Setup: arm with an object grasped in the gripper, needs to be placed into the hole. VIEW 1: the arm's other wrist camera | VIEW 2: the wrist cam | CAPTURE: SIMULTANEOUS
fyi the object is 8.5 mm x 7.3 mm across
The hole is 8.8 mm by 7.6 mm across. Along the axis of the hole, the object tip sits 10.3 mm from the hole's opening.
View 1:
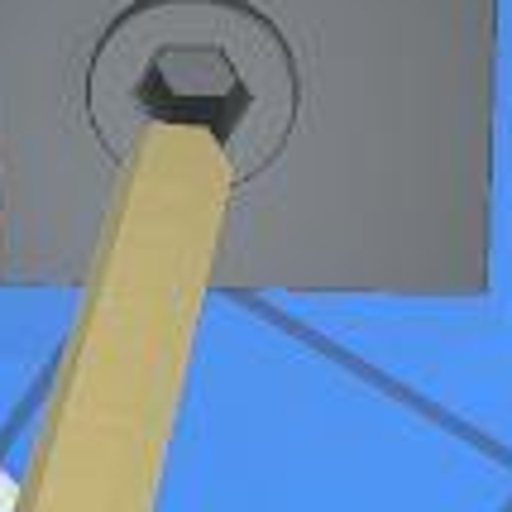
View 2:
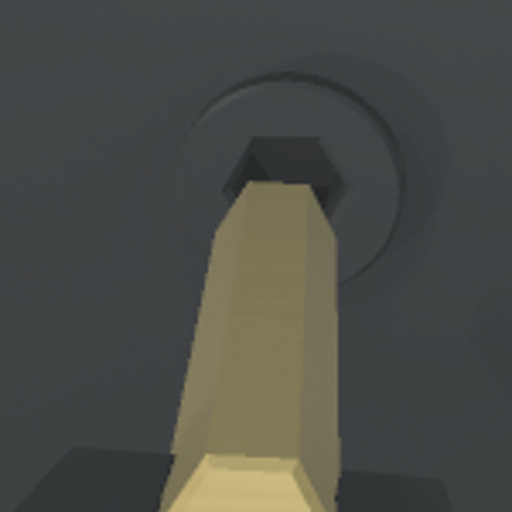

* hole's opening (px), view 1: [190, 97]
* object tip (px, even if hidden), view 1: [179, 160]
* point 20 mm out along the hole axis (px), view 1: [169, 198]
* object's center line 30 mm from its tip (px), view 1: [107, 418]
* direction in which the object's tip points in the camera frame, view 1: [0.17, -0.52, 0.83]
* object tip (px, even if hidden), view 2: [276, 233]
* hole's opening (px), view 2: [288, 191]
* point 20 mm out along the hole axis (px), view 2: [261, 309]
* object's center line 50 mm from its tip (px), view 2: [255, 455]
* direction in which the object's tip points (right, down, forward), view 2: [-0.02, -0.05, 1.00]
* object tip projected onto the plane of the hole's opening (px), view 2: [289, 176]
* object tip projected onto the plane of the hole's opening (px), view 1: [190, 111]
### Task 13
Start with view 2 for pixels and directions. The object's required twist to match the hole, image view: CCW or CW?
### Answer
CCW
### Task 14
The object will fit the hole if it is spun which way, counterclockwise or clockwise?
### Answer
counterclockwise
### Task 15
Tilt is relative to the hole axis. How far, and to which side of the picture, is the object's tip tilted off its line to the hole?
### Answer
2° to the left
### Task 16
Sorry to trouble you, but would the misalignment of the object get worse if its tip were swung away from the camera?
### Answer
Yes
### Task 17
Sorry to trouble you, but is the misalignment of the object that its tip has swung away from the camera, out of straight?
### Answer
Yes
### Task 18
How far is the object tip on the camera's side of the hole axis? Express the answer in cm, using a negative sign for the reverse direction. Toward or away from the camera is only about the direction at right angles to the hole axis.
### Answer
0.12
